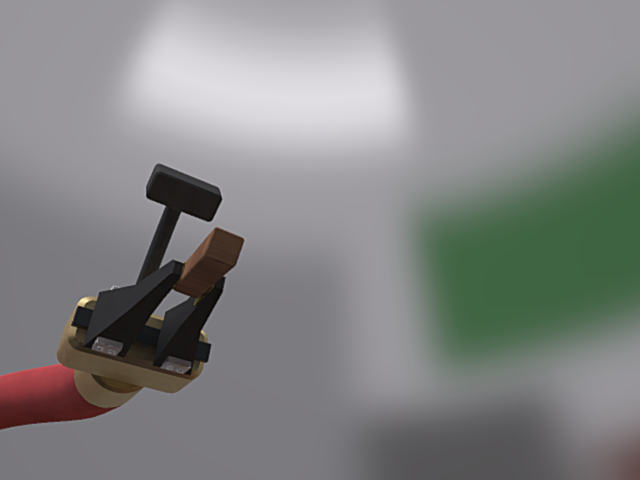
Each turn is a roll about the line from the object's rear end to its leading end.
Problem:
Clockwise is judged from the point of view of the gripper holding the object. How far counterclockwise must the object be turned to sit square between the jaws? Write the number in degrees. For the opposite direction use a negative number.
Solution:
-4
